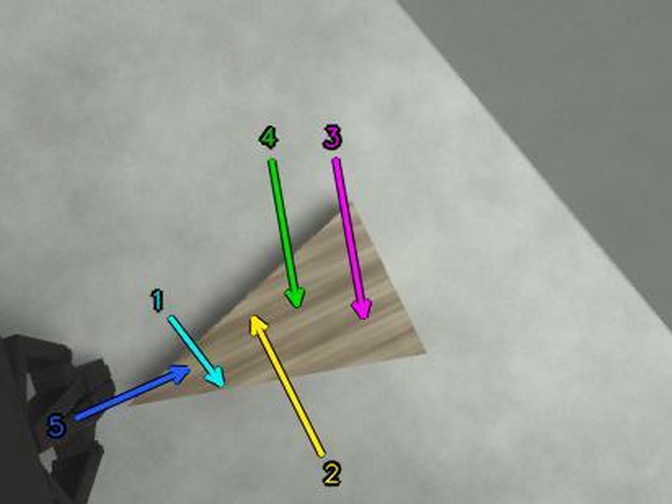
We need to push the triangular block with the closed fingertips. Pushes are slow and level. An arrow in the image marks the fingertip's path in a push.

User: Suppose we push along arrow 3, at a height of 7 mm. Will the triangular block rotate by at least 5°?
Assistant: Yes.

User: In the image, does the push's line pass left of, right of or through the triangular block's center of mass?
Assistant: Right of it

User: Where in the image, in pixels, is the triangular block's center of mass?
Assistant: (302, 314)

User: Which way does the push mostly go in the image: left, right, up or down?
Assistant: down
